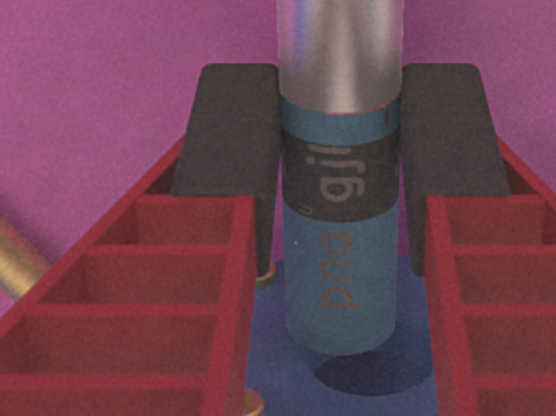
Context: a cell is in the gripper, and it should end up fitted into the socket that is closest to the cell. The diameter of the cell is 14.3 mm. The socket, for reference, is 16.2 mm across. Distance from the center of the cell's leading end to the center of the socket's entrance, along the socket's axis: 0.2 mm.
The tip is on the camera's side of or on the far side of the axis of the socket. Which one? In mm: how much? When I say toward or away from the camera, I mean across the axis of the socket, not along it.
far side, 5.2 mm
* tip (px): [340, 323]
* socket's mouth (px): [370, 349]
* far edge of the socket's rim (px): [370, 311]
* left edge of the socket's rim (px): [306, 348]
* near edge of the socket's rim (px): [371, 391]
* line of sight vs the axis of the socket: 52°
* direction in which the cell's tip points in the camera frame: [0.00, 0.89, 0.47]
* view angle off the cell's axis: 53°
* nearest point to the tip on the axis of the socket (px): [370, 348]
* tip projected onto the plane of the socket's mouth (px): [340, 324]
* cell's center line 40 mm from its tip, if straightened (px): [340, 39]
